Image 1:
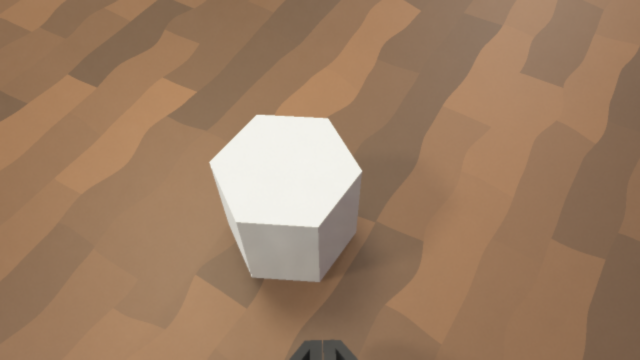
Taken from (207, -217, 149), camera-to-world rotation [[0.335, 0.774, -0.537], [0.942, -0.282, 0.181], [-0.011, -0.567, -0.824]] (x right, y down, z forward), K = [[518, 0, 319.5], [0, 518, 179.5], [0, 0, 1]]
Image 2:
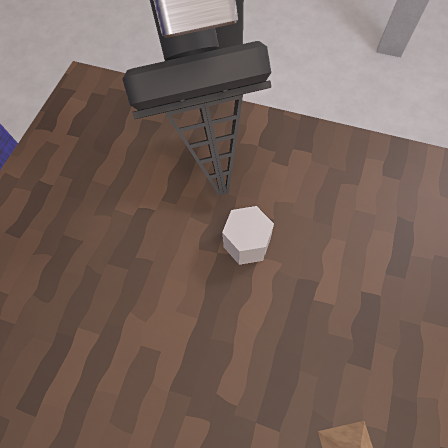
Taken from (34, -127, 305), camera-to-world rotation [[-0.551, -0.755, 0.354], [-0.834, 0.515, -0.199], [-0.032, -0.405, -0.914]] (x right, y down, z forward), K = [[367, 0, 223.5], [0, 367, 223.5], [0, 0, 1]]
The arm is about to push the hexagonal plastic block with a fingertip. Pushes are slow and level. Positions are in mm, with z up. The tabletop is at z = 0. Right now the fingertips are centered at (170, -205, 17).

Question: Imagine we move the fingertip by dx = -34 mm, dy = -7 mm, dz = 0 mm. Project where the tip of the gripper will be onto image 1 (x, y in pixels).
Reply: (260, 242)

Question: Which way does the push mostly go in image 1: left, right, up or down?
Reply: up

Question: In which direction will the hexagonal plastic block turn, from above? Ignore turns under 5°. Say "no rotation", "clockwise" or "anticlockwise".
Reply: clockwise
